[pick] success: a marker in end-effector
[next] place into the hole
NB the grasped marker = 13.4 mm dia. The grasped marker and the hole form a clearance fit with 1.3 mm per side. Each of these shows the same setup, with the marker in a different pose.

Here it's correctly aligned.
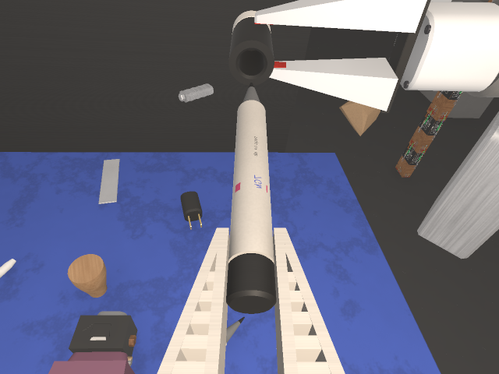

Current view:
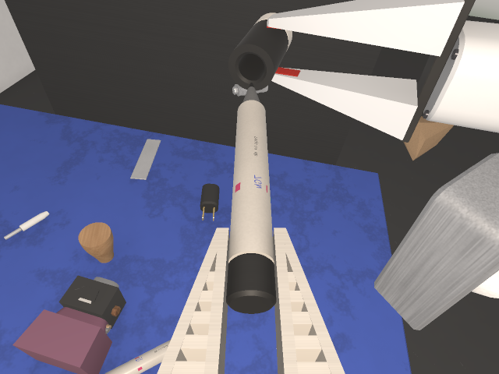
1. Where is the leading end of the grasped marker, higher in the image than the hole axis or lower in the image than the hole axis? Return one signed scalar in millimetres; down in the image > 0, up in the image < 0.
1.0
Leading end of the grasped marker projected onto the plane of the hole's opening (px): (258, 71)
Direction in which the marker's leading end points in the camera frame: [0.01, -0.72, 0.70]

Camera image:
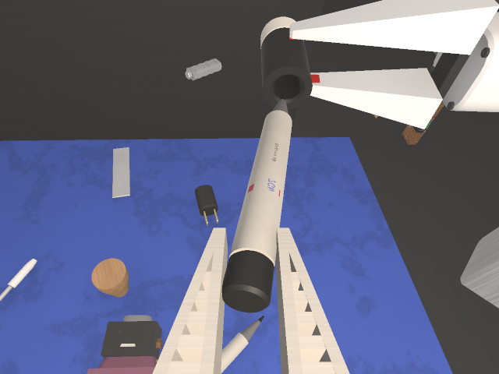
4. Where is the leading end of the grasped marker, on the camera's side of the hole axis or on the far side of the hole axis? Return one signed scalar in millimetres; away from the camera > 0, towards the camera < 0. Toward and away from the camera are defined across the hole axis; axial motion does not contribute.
3.2
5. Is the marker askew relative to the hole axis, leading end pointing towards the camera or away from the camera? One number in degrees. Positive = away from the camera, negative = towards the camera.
13
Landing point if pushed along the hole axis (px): (283, 94)
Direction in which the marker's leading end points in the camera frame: [0.17, -0.66, 0.74]

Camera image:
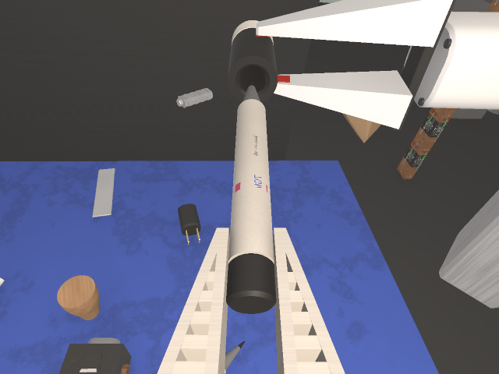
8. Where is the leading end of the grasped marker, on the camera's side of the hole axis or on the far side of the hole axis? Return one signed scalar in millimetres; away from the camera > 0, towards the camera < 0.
0.0
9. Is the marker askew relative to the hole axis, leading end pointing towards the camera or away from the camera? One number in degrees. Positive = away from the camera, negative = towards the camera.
0
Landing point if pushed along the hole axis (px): (251, 81)
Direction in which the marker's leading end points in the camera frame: [0.01, -0.72, 0.69]

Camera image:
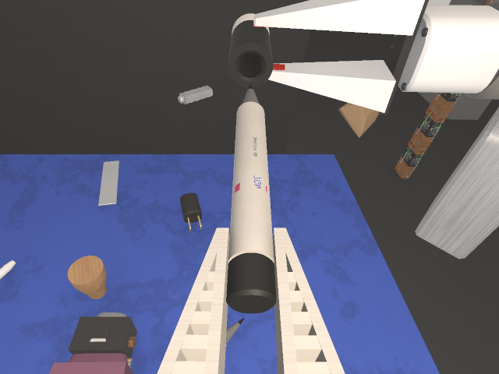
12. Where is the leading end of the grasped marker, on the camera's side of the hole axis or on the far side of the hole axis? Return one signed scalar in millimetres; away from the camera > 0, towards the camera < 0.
-0.3
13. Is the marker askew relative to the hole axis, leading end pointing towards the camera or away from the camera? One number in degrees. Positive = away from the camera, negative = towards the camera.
0
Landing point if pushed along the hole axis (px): (250, 65)
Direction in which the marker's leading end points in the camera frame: [0.00, -0.71, 0.71]

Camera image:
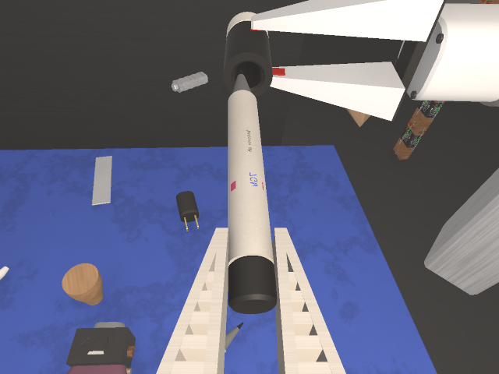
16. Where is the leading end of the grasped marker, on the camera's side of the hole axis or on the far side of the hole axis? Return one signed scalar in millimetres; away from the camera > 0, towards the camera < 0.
-6.7
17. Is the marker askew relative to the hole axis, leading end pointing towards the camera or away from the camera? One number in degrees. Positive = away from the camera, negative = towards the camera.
0
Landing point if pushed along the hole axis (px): (240, 65)
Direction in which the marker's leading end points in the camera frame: [-0.05, -0.76, 0.64]

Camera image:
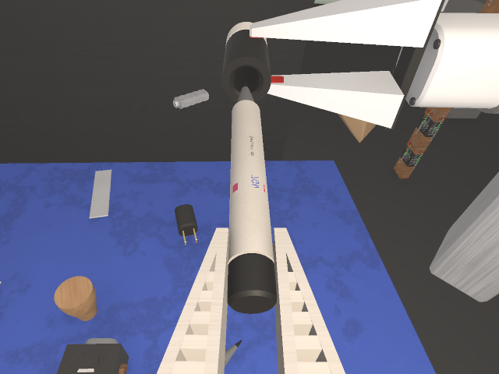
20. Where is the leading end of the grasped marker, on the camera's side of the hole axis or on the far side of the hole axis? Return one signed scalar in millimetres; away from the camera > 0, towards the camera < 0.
-0.9
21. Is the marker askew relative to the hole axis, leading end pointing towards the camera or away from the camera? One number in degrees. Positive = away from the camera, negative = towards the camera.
0
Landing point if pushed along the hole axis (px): (245, 80)
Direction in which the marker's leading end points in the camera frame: [-0.03, -0.72, 0.70]

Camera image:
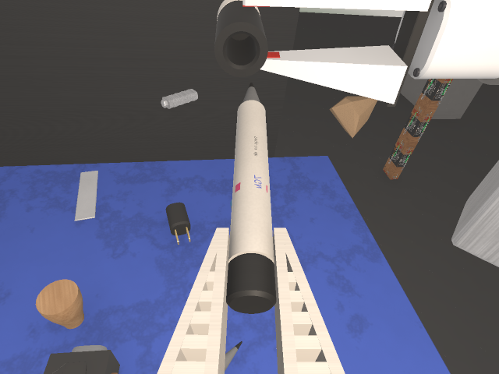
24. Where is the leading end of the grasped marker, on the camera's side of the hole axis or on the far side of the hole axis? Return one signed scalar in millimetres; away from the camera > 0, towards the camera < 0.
16.8
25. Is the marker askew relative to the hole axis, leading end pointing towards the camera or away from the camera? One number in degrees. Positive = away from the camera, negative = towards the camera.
-1
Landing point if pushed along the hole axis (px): (251, 81)
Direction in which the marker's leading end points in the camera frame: [0.01, -0.72, 0.70]
